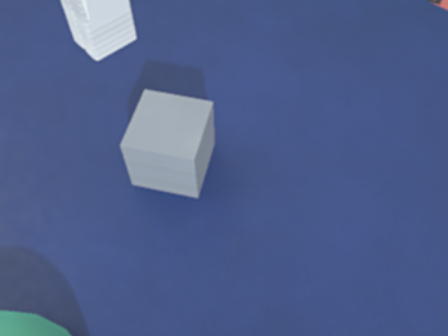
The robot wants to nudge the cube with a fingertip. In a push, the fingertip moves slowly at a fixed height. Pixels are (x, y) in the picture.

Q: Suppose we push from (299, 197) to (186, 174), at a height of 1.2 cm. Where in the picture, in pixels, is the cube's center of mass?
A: (171, 144)

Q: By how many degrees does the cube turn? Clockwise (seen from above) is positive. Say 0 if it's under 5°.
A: 33
